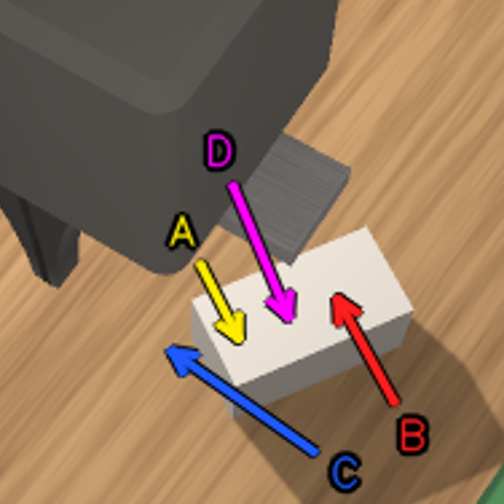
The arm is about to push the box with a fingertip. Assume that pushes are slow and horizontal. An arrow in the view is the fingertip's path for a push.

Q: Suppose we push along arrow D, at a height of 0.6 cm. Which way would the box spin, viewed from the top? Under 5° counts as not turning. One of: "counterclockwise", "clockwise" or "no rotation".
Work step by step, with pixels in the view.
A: The push goes from (232, 185) to (288, 317).
In the view, it goes mostly down.
The center of mass is at (299, 323). Projected to the push's height, it's at (297, 334).
The push's line passes through the center of mass.
Pushing down, through the center of mass, slides it with almost no turn.
Answer: no rotation
